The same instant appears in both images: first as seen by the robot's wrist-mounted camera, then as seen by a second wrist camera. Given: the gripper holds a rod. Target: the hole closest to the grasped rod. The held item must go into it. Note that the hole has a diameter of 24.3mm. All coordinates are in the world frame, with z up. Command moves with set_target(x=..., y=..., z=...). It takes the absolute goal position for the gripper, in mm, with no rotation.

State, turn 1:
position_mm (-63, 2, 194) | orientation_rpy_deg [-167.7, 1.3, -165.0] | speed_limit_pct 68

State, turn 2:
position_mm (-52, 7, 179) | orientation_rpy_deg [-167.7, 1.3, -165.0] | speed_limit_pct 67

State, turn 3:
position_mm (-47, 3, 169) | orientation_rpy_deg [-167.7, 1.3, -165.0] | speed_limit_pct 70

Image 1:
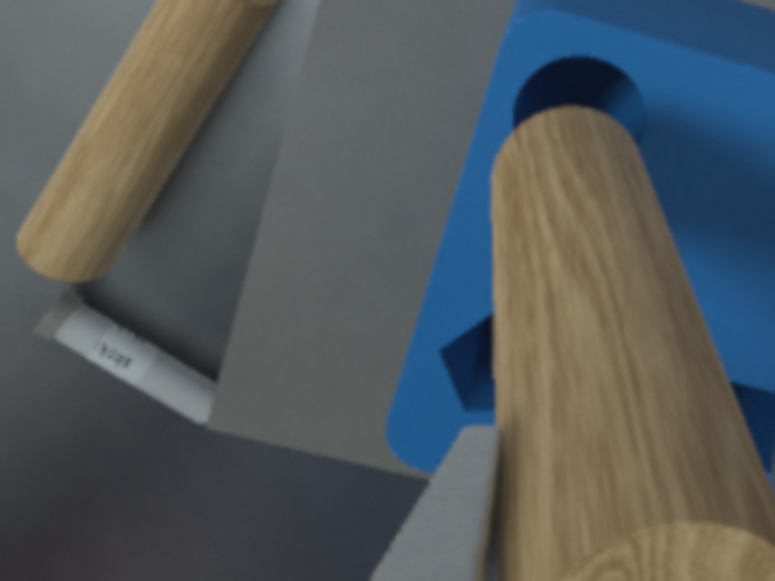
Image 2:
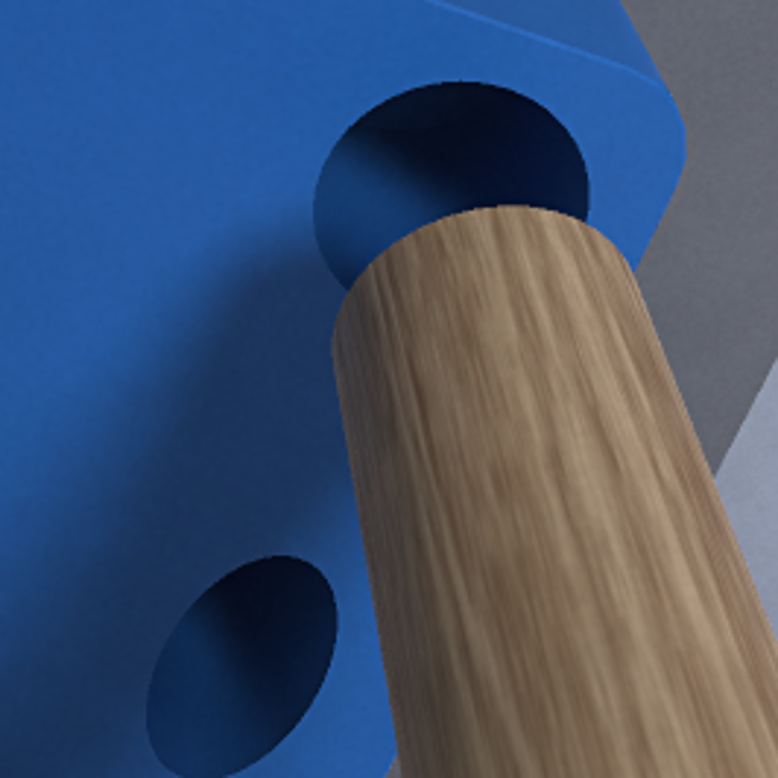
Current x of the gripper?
-47
